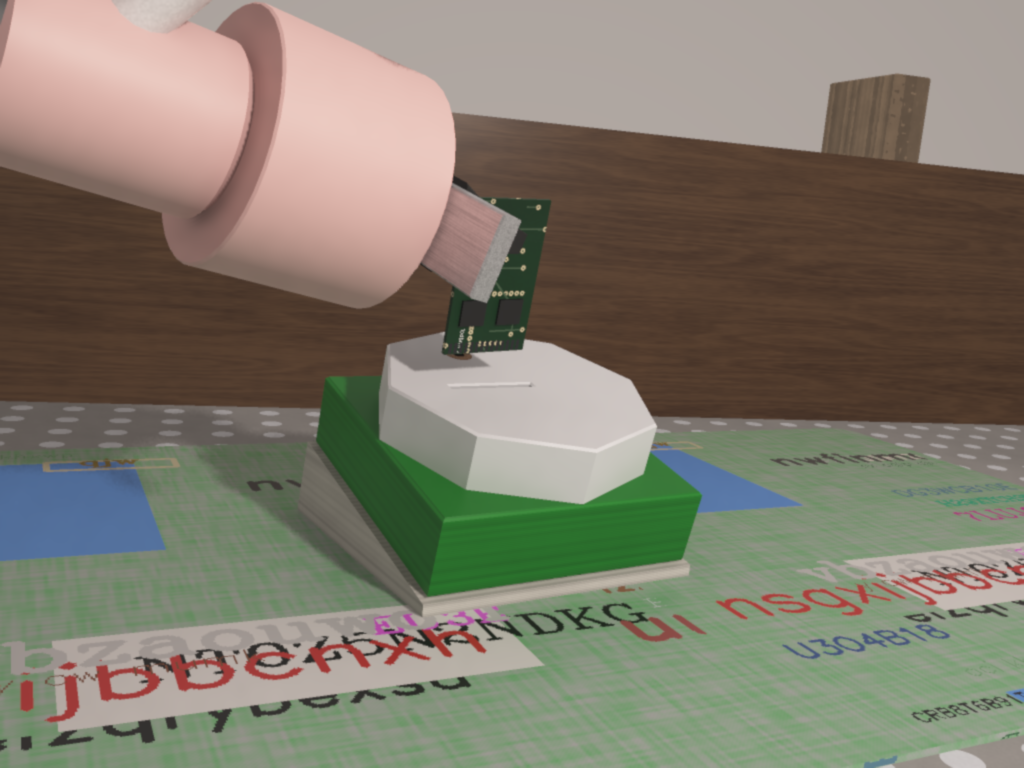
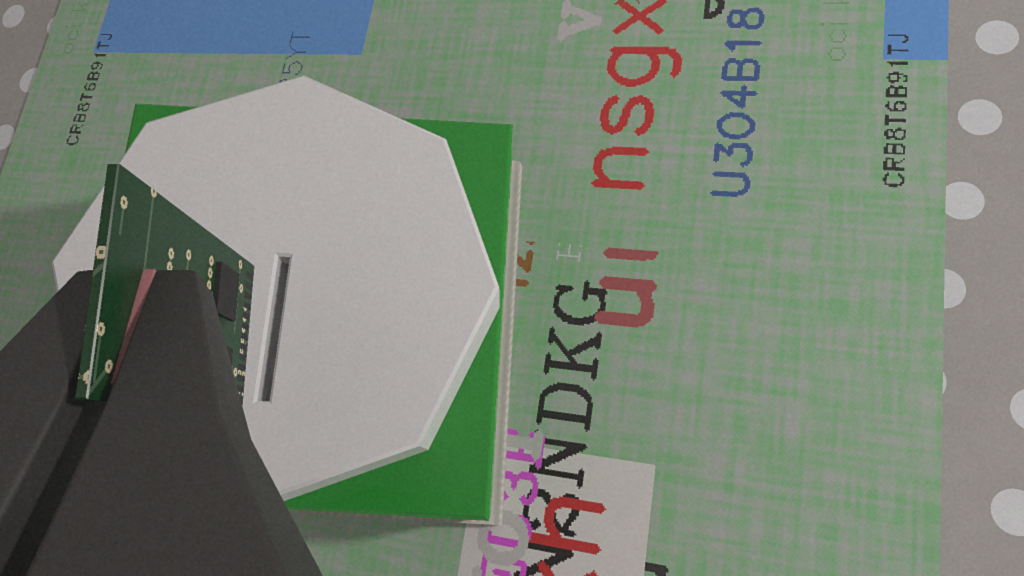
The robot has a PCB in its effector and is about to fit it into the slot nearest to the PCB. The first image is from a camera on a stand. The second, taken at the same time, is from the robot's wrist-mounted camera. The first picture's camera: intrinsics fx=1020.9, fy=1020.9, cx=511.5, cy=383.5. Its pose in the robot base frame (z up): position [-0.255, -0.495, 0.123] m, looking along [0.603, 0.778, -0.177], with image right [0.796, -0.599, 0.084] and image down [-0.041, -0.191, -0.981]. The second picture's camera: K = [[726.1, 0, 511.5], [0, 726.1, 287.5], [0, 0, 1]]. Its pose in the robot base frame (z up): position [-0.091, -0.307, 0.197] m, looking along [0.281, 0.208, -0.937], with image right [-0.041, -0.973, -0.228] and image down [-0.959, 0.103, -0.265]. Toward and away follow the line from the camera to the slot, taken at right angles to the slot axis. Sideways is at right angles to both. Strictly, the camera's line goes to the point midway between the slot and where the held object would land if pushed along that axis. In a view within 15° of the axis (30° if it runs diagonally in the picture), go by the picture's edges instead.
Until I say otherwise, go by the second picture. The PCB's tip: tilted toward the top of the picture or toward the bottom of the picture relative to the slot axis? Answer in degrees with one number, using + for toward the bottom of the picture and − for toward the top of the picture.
-2

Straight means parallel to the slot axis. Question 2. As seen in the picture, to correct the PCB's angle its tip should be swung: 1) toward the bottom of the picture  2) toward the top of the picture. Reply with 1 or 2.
1

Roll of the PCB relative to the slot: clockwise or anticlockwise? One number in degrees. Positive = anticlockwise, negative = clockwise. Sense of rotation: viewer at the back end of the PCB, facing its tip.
+3
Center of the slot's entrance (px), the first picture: (492, 385)
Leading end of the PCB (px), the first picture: (482, 351)
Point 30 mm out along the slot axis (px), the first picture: (510, 301)
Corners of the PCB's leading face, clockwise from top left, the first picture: (441, 353), (519, 348), (522, 350), (443, 355)
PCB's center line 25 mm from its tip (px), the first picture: (495, 279)
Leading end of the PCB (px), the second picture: (244, 341)
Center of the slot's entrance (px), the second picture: (273, 326)
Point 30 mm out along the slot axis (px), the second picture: (220, 290)
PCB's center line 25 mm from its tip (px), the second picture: (189, 317)
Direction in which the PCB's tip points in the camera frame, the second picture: [0.00, 0.23, 0.97]
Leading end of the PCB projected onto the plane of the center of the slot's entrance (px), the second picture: (263, 352)
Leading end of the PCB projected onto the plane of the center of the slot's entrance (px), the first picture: (476, 384)
